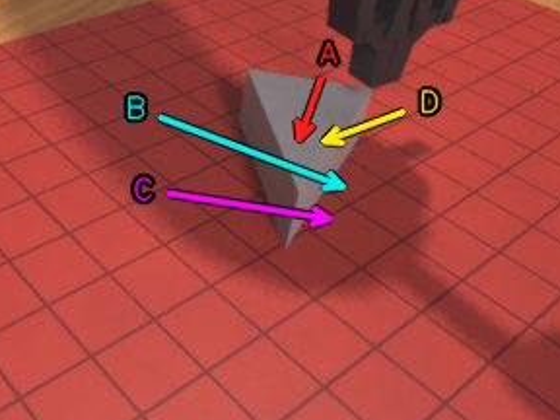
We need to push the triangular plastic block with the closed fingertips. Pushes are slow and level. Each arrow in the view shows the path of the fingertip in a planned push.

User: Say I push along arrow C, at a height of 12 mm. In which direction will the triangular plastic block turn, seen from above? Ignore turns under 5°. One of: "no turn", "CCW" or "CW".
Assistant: CCW
